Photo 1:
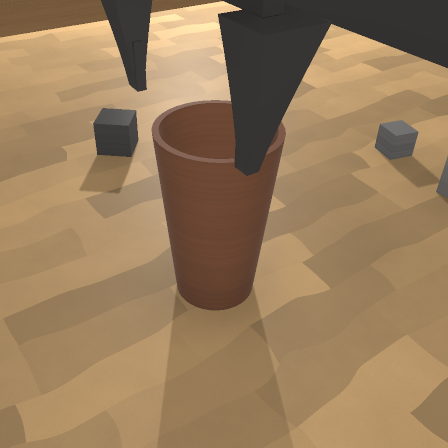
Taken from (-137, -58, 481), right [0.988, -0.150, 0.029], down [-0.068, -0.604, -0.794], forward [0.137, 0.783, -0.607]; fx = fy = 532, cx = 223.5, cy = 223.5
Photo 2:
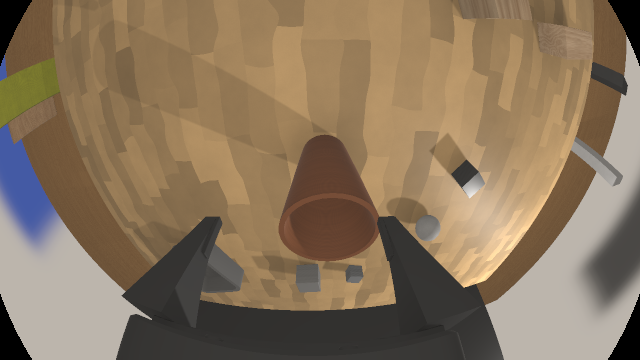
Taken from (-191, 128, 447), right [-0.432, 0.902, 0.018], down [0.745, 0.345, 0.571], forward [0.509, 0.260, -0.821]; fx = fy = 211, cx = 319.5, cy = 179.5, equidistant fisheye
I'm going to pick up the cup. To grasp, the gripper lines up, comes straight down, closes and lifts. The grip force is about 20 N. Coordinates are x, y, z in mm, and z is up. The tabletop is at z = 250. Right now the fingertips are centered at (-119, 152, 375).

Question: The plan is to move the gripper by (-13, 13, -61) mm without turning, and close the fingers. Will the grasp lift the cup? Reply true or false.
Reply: false

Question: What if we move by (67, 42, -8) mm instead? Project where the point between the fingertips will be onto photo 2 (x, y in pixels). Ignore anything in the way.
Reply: (317, 281)

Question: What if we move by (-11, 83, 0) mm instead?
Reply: (427, 243)

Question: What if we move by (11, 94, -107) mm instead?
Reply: (382, 179)

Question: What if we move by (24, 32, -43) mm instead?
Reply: (328, 213)

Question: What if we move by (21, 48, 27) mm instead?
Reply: (362, 300)

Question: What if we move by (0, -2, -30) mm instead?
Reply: (297, 184)

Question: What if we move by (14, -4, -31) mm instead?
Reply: (285, 197)

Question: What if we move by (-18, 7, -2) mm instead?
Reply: (326, 197)
